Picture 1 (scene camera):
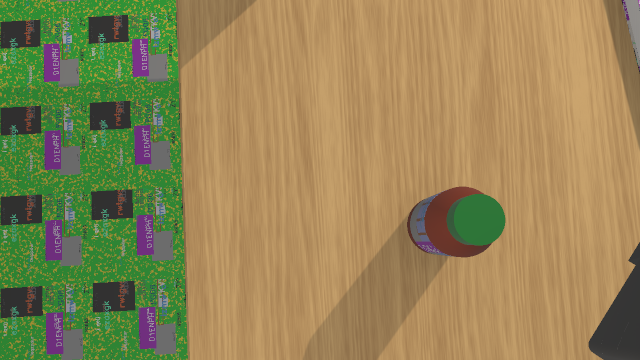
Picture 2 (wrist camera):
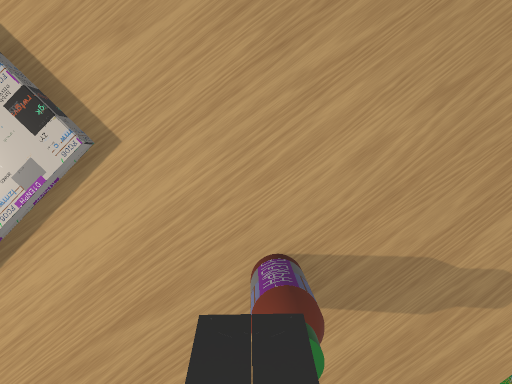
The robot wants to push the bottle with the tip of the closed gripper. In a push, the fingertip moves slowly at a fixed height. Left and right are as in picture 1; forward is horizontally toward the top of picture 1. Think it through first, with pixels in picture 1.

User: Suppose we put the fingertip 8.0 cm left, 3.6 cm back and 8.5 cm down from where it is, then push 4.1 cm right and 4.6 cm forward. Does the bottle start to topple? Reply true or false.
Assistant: Center of mass: (451, 223)
Path: (429, 305) to (500, 222)
The push is 10.7 cm up, and the edge of the base is 2.1 cm past the center of mass.
Tipping takes table friction over about 0.2, and most tables have more.
Answer: true
